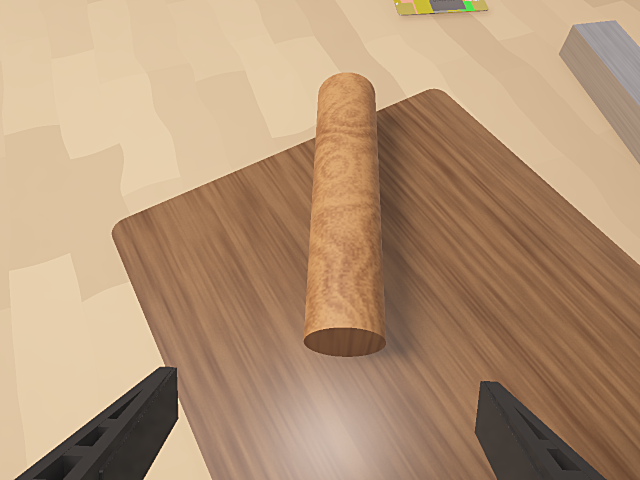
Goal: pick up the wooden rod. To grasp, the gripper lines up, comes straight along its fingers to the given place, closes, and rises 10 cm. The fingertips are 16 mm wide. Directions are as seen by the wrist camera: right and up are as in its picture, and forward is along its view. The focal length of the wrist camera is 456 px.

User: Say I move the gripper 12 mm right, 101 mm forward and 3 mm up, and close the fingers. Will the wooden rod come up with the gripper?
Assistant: Yes
